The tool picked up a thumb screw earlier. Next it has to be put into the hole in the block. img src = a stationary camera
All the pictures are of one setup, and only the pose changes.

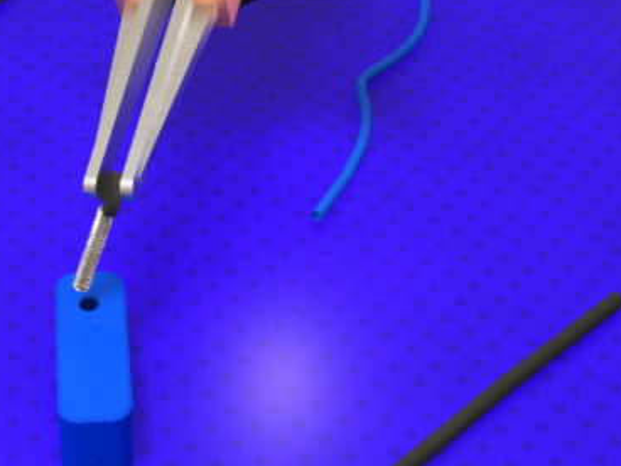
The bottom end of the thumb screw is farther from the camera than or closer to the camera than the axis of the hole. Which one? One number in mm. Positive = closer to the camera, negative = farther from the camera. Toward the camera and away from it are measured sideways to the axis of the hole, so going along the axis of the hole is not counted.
2.4
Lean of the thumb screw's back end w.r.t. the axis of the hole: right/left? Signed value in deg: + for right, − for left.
18
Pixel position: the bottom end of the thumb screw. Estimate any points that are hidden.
(80, 287)

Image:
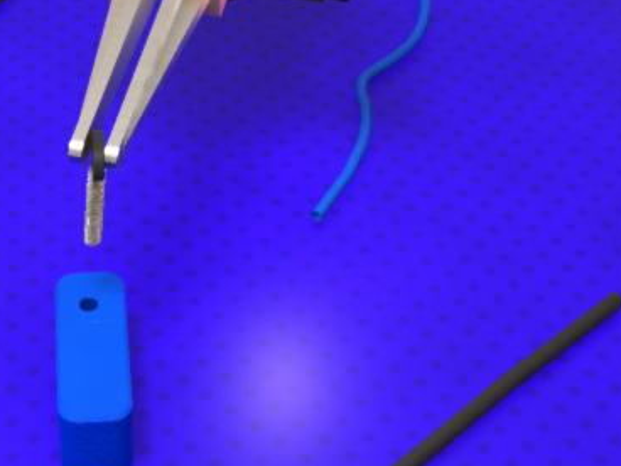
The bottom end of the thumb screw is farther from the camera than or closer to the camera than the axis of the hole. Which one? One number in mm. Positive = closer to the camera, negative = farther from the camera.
-0.6
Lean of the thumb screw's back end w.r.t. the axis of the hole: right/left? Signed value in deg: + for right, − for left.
4
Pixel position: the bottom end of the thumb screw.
(92, 240)

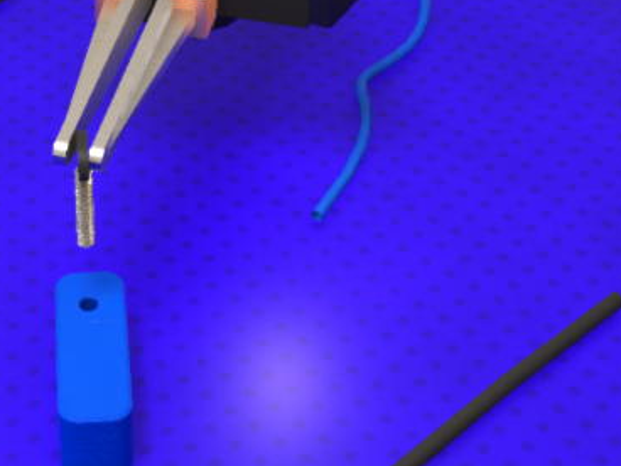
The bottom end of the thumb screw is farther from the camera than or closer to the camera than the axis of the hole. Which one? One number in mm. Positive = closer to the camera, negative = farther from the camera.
0.0
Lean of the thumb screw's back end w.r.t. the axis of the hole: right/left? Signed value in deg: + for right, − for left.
0
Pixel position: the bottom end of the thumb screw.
(86, 242)

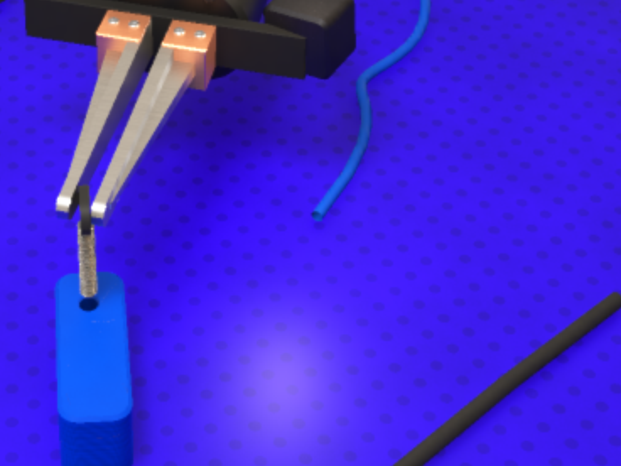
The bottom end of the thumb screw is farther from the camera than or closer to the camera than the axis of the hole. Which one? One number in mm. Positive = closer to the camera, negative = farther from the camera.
0.1
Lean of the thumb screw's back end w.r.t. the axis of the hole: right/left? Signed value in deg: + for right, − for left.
0
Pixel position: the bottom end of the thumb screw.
(88, 291)

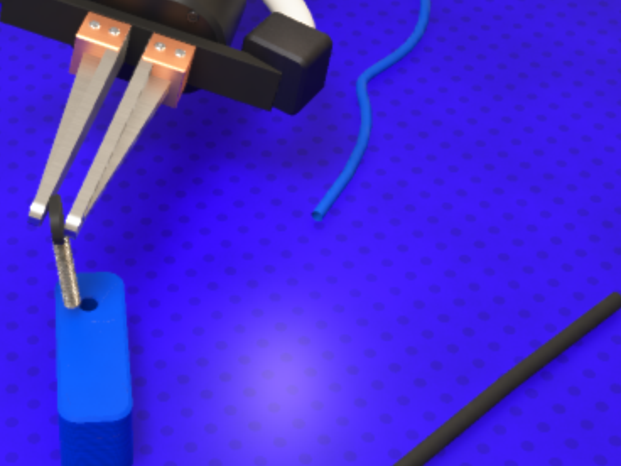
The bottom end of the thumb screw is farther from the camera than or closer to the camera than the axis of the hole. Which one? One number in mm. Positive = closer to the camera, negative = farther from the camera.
3.7
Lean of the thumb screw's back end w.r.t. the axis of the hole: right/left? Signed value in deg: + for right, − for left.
-6
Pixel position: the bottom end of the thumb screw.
(72, 303)

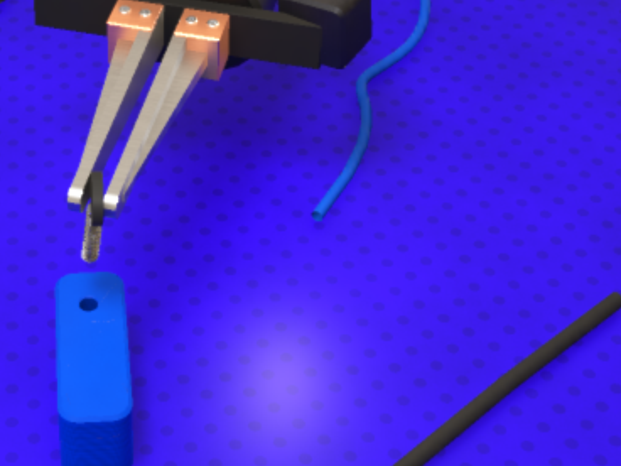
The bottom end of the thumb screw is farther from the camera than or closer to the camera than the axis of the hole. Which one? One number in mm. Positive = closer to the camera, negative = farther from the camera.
-3.9
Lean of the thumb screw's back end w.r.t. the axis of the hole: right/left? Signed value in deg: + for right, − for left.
4
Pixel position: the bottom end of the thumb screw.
(90, 255)

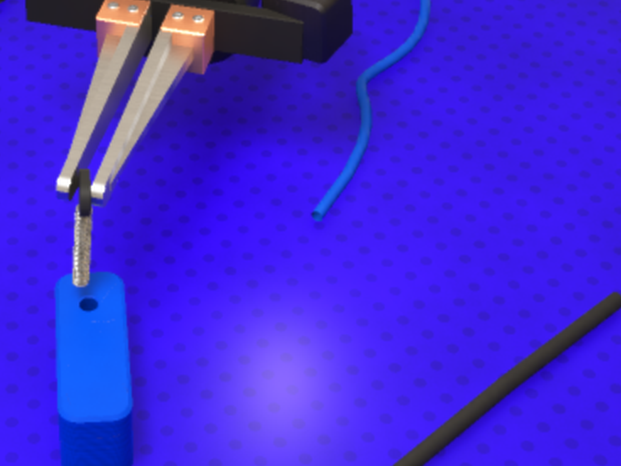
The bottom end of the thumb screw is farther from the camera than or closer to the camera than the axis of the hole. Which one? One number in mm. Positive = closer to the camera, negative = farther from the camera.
-4.1
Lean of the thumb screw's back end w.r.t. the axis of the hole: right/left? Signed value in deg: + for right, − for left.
4
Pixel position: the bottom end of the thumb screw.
(80, 282)

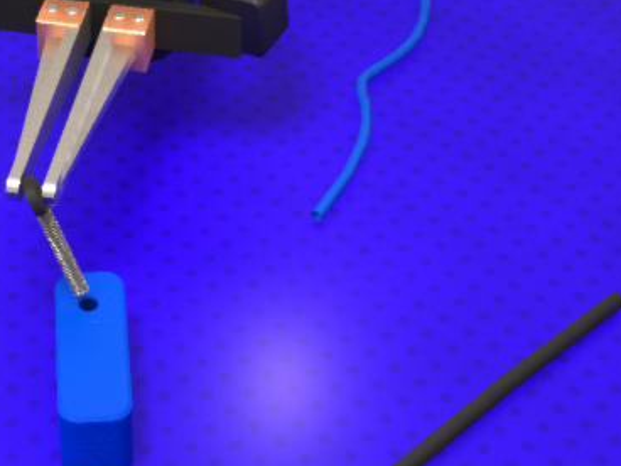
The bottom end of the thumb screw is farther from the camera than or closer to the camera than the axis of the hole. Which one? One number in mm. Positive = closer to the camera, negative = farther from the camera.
0.9
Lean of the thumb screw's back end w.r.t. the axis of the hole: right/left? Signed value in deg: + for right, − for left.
-22
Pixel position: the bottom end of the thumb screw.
(81, 292)
